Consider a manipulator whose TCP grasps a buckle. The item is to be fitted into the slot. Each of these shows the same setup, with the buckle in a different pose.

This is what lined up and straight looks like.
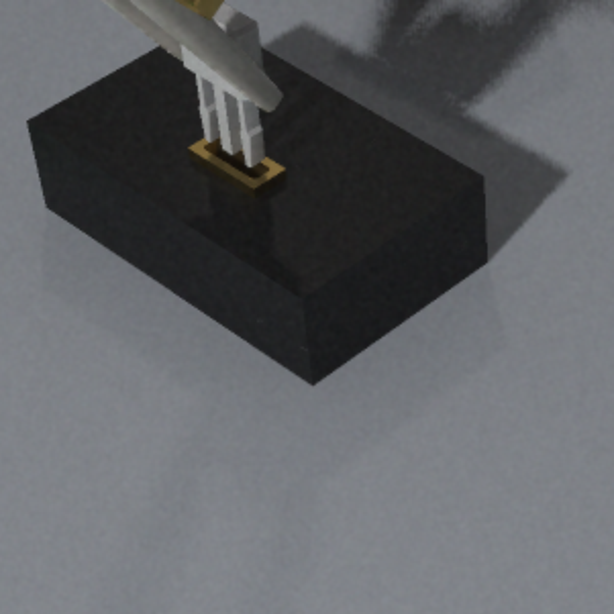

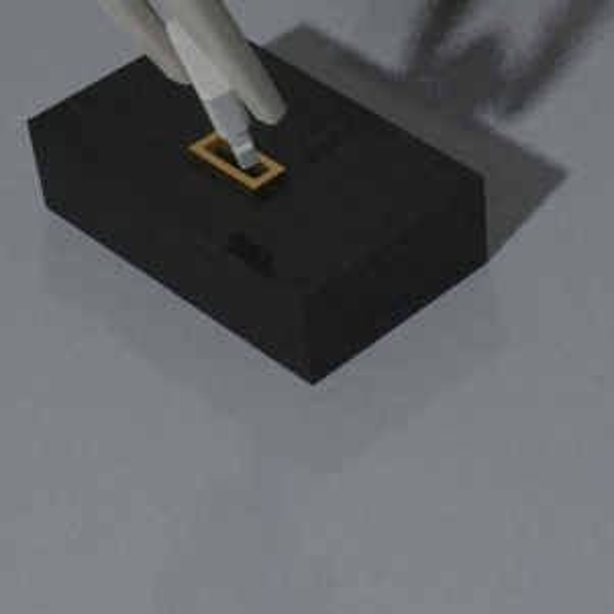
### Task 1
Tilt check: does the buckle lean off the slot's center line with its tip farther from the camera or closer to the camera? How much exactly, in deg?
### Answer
Farther, 24°
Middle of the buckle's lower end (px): (237, 138)
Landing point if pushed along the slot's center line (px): (244, 183)
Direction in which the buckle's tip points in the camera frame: [0.04, 0.32, 0.95]

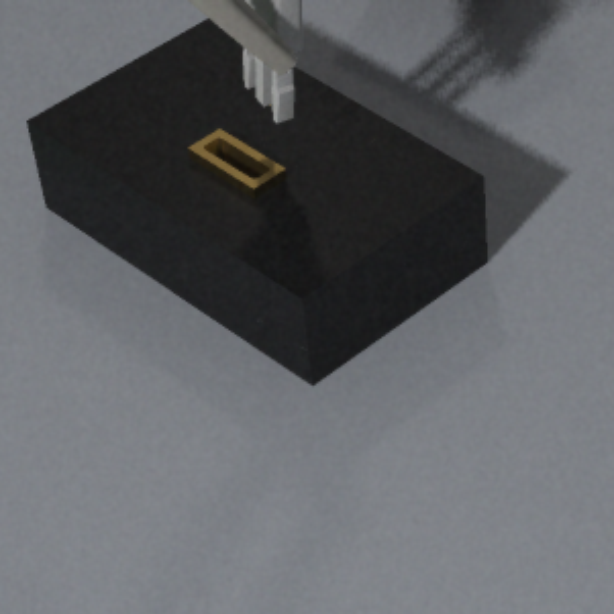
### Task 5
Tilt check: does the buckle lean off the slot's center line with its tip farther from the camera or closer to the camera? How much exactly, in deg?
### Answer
Farther, 3°
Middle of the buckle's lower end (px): (269, 101)
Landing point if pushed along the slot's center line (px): (274, 141)
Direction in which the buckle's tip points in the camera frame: [-0.10, 0.66, 0.74]

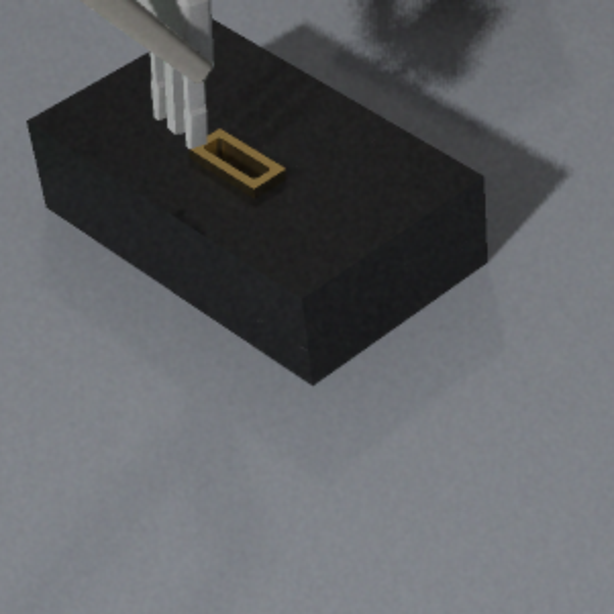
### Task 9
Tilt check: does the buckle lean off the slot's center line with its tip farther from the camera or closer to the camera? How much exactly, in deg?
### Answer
Closer, 4°
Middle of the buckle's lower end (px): (180, 130)
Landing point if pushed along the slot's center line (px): (187, 173)
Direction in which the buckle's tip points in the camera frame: [-0.09, 0.75, 0.66]

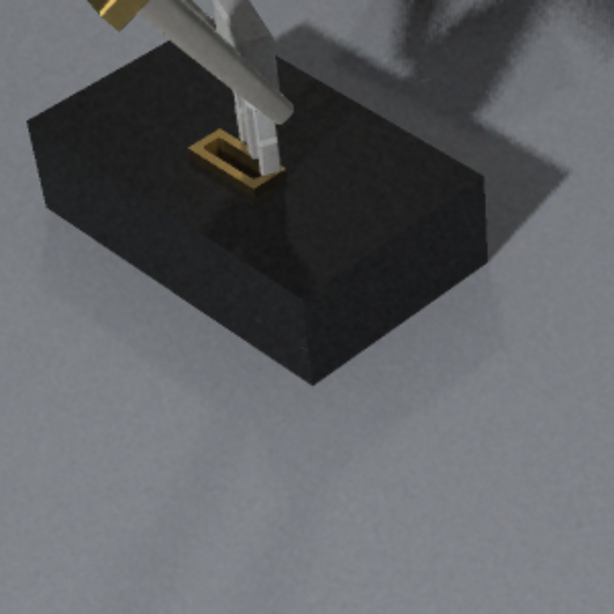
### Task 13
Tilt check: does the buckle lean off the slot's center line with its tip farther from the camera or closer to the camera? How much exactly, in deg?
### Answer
0°
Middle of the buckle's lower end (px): (260, 154)
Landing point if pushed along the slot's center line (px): (260, 154)
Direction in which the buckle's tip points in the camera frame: [-0.01, 0.69, 0.72]

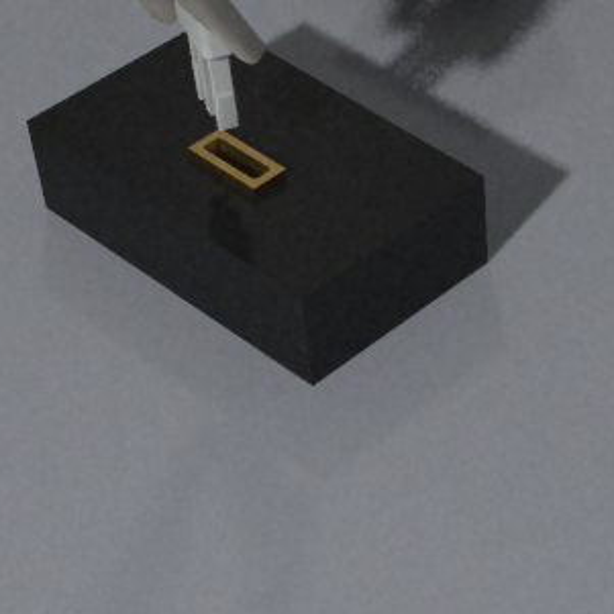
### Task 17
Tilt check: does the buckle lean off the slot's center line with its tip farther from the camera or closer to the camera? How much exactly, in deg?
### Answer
Closer, 3°
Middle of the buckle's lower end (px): (218, 111)
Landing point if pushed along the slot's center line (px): (225, 156)
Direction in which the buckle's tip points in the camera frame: [0.01, 0.73, 0.69]

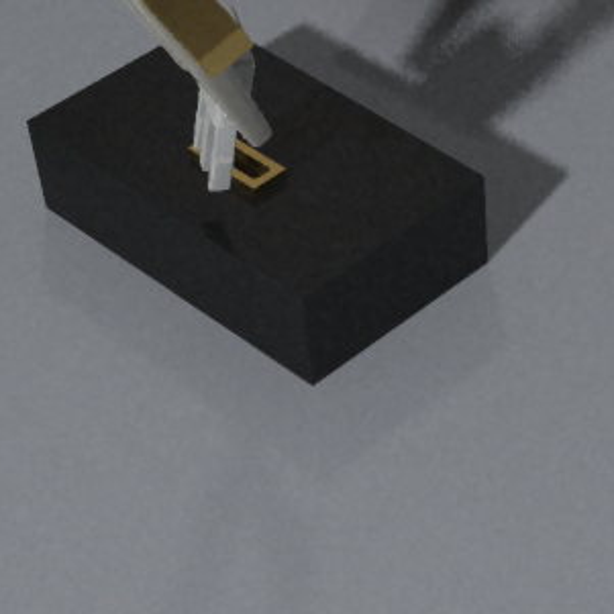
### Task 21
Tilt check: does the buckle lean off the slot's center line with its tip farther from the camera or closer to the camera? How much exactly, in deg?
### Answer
Farther, 4°
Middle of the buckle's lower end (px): (211, 167)
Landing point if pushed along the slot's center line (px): (215, 194)
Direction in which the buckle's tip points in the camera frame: [-0.23, 0.65, 0.72]

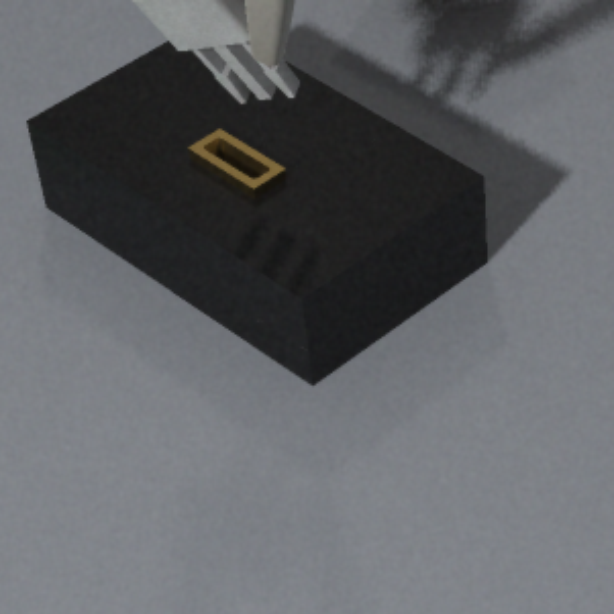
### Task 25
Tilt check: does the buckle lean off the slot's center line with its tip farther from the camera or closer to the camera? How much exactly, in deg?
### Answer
Farther, 5°
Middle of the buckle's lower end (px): (270, 92)
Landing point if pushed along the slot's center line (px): (278, 158)
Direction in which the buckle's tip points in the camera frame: [0.43, 0.49, 0.75]
